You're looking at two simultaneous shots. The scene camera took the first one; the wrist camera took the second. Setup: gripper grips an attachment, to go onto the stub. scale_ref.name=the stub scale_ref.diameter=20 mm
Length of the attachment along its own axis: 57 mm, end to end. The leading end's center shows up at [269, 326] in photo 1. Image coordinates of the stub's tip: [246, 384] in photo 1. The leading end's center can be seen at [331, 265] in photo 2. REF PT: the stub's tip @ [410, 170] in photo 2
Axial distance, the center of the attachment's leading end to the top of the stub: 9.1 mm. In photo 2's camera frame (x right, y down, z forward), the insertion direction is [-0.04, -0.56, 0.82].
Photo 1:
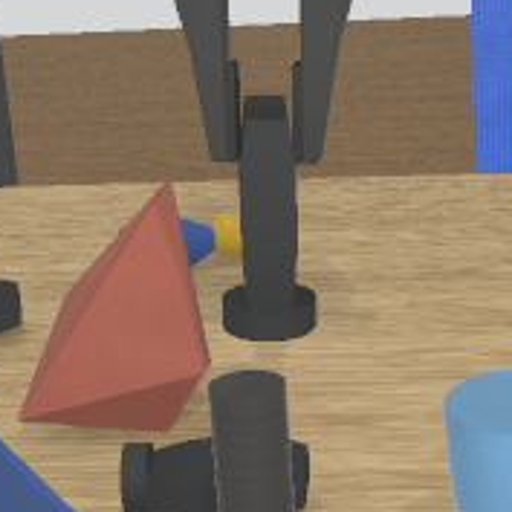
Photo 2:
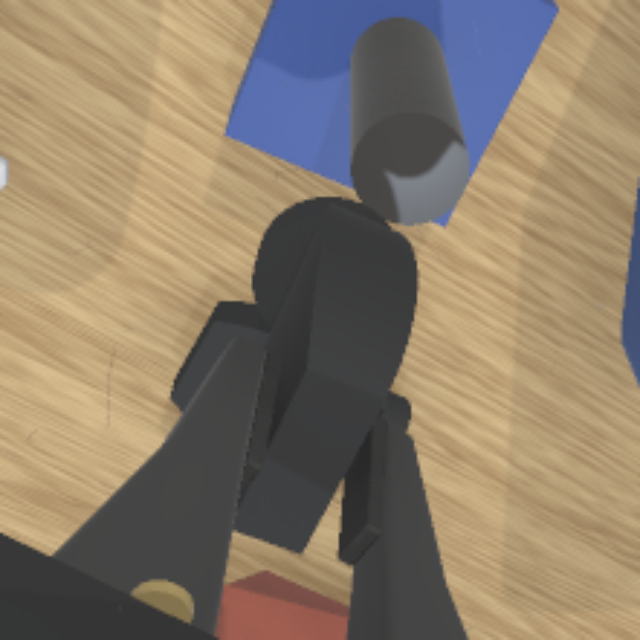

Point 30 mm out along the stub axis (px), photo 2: [420, 249]
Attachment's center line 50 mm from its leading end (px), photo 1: [266, 137]
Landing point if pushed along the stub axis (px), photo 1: [271, 358]
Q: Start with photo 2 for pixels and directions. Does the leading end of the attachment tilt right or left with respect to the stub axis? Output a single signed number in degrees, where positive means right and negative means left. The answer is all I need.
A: 2.5
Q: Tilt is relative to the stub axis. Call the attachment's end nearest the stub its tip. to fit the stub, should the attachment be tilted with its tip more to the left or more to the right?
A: left
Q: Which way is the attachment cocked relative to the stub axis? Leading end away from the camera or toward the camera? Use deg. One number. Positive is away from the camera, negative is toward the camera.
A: 1.5
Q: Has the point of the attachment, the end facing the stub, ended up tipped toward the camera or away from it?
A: Away from it
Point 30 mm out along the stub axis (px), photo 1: [237, 271]
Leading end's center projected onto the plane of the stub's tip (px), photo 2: [331, 241]
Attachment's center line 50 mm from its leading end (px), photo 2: [308, 432]
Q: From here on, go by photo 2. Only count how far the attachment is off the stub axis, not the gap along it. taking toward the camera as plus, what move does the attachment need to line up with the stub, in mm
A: +12.5 mm
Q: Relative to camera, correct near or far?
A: Near
